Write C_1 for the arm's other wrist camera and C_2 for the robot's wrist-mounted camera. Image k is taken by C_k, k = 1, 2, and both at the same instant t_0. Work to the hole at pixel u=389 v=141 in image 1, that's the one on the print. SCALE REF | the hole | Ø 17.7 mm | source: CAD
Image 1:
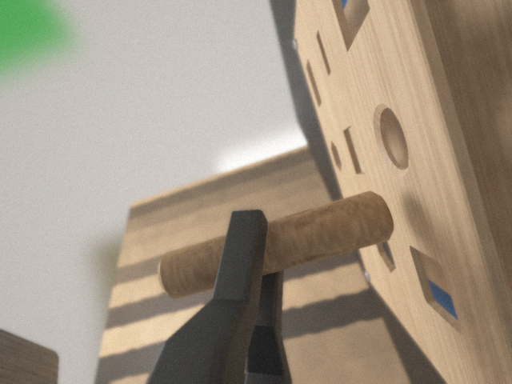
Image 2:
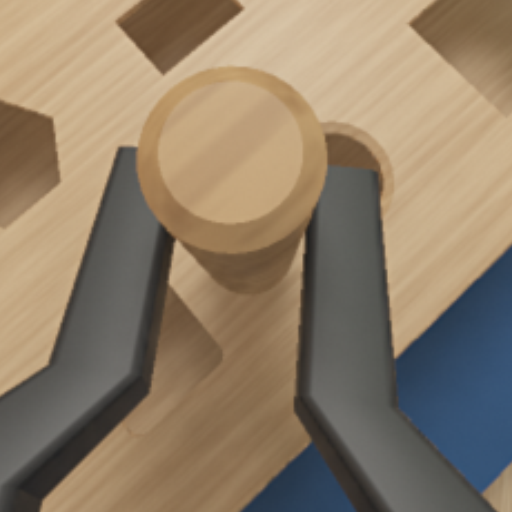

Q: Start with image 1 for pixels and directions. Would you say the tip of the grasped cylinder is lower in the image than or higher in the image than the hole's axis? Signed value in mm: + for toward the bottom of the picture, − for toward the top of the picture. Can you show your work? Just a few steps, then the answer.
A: Tip at [384, 213], hole at [389, 141]
Gap along the axis ≈ 6.5 mm
Pushed straight in, it lands at [408, 206]
Its miss has a component of 68.4 px toward the bottom of the picture
Scale that way ≈ 3.59 px/mm
Offset = 68.4 / 3.59 = 19.1 mm
=> 19.1

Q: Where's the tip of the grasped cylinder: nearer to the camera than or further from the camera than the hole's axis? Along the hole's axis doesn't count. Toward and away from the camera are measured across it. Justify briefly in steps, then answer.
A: Image 1: tip at [384, 213], hole at [389, 141]
Image 2: tip at [248, 247], hole at [333, 179]
Let g be the gap along the axis, d the offset away from image 1's camera, and s the offset downward in image 1
s ≈ 19.0 mm
In image 1 it looks 6.4 mm out along the axis: 0.94 g + 0.33 d - 0.04 s = 6.4
In image 2 it looks -7.9 mm across the axis (right is positive): -0.96 d - 0.27 s = -7.9
Solving: g = 6.6 mm, d = 2.9 mm
=> Further

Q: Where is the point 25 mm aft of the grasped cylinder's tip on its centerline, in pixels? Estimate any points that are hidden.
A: [300, 238]

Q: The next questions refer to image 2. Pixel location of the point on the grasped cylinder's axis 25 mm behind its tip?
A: [244, 226]

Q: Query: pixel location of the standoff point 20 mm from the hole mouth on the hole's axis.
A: [345, 154]

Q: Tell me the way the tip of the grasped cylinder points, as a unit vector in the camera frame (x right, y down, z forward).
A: [0.05, 0.33, 0.94]

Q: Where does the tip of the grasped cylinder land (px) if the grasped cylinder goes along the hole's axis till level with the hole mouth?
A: [248, 251]

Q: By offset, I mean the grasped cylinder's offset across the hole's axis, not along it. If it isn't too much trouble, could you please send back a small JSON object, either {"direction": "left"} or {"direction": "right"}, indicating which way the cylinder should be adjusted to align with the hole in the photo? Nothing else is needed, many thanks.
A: {"direction": "right"}

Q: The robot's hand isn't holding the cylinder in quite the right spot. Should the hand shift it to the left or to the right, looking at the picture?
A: It should shift it to the right.
